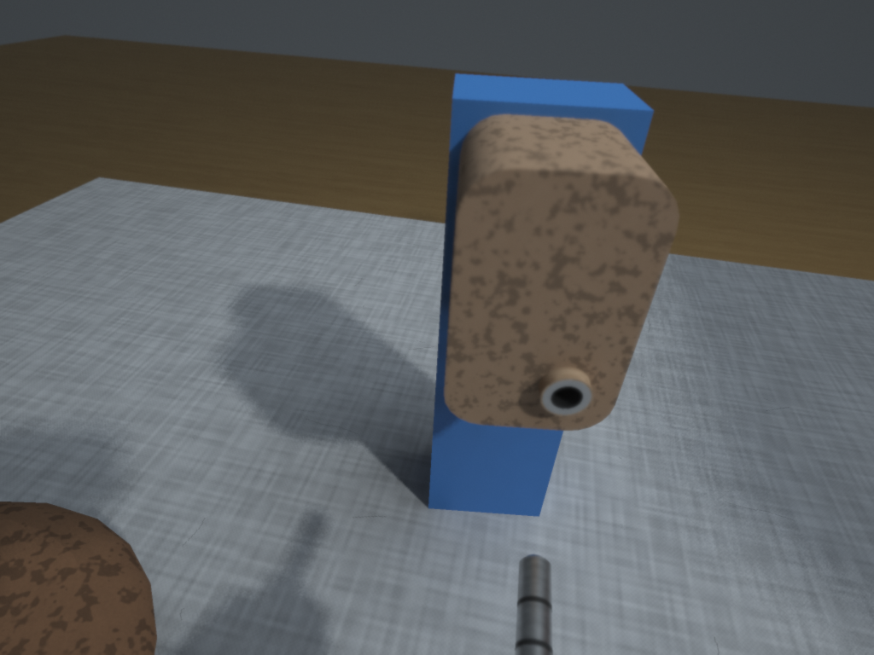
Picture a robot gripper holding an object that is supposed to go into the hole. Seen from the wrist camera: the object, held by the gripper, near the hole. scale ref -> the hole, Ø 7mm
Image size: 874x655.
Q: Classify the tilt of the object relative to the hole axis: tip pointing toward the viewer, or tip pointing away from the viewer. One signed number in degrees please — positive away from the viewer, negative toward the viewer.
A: 4.0
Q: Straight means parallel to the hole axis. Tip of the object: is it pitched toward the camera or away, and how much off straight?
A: Away, 4.0°
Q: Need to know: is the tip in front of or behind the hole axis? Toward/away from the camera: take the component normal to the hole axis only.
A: behind
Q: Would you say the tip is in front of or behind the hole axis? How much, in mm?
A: behind, 18 mm
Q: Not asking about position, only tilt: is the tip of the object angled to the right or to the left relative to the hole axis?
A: right
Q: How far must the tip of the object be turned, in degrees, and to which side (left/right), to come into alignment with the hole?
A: 6.2 degrees, left
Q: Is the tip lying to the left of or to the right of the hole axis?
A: left
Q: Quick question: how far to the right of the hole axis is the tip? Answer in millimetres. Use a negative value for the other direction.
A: -12
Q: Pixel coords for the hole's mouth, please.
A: (566, 397)
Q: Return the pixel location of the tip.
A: (535, 561)
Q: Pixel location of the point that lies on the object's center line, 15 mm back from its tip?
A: (533, 638)
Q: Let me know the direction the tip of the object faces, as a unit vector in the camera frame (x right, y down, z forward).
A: [0.17, -0.55, 0.82]
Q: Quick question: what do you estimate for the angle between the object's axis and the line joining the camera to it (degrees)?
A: 57.6 degrees
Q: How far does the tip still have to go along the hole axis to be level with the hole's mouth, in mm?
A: 27 mm
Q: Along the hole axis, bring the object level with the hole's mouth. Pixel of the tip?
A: (524, 454)
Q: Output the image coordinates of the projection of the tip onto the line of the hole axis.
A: (589, 504)
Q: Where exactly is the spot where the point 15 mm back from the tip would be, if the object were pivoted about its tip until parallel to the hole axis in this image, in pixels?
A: (543, 641)
